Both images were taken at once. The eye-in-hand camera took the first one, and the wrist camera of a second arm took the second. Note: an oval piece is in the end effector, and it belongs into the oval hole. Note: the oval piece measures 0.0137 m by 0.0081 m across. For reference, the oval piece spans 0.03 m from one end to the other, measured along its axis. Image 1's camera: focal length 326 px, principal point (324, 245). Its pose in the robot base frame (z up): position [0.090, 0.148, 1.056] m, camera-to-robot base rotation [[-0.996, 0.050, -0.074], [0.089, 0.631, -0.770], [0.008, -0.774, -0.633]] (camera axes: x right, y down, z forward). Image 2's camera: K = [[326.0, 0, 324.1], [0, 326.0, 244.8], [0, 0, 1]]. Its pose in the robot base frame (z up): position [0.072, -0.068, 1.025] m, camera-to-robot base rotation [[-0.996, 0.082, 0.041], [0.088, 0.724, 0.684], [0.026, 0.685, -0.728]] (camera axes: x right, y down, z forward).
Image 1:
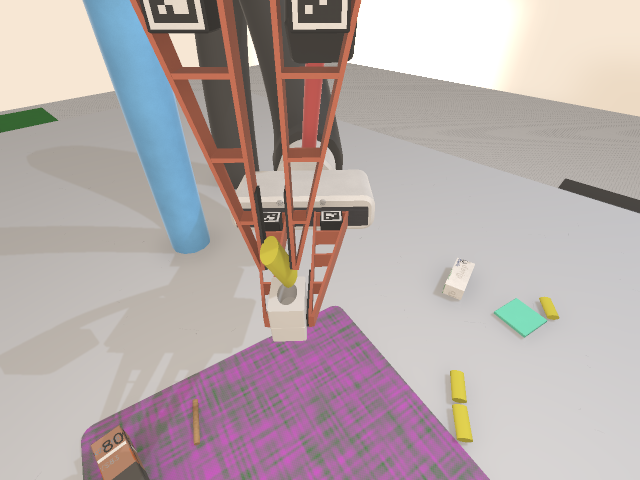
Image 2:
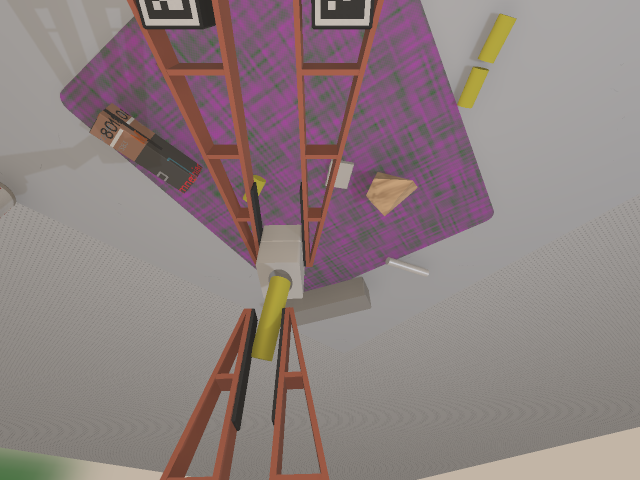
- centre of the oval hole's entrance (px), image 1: (287, 293)
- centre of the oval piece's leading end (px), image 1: (289, 274)
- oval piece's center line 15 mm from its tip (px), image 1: (280, 263)
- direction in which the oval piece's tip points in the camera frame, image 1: [0.21, 0.44, 0.88]
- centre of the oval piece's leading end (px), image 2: (280, 281)
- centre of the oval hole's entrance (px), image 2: (280, 281)
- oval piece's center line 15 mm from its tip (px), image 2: (271, 318)
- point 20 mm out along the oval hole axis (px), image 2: (275, 322)
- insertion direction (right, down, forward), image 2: [0.00, -0.68, 0.73]
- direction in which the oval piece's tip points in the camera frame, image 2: [0.19, -0.91, 0.38]
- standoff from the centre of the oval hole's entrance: 0.6 cm
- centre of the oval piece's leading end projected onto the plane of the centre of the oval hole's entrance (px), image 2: (282, 270)
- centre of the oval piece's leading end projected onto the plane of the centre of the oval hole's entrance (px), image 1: (290, 282)

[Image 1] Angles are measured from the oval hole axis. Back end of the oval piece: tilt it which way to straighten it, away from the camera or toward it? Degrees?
Away from the camera, 22.4°

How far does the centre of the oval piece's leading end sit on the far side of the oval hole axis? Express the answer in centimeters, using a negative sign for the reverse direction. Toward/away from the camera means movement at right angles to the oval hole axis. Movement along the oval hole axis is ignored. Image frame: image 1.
0.7

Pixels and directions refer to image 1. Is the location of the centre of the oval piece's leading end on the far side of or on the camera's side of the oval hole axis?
far side

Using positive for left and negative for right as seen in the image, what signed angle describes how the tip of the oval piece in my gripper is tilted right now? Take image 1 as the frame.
-15.0°

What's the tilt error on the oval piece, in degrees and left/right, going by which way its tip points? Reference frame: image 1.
15.0° right

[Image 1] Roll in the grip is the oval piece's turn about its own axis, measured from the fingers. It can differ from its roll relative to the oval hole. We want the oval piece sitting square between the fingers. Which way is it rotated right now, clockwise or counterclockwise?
Right now it's rotated clockwise, by 5.9°.

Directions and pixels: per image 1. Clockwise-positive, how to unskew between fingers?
-5.9°

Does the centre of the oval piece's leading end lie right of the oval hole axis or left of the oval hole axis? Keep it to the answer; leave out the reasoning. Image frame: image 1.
right

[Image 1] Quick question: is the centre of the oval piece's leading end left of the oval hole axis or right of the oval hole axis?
right

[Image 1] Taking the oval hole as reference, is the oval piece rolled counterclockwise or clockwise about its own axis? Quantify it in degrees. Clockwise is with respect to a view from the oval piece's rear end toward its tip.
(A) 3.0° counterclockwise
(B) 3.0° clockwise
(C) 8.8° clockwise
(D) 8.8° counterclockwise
C

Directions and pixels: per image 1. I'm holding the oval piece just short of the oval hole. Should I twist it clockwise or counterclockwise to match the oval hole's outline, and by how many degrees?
Counterclockwise, 8.8 degrees.

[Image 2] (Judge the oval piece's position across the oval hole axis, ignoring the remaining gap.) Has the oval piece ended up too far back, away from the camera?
No
